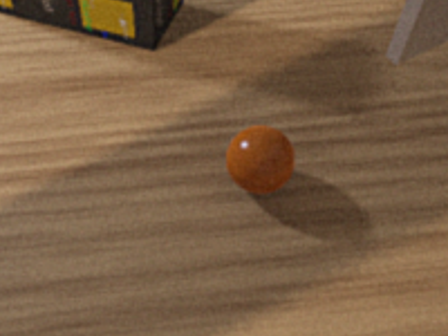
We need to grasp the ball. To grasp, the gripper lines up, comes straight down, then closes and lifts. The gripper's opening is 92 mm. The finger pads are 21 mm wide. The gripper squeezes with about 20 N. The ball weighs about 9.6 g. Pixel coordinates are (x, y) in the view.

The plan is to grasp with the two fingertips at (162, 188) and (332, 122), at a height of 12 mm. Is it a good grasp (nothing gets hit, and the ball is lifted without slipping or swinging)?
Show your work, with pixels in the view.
Way in: clear.
The fingers overlap it by 19 mm from their tips.
Width at the pads: 31 mm
Once gripped, the pads press on it head-on.
Weight: about 9.6 g
Center of mass: (260, 159), 7 mm horizontally from the middle of where it's gripped
The pads can hold that.
Answer: Yes
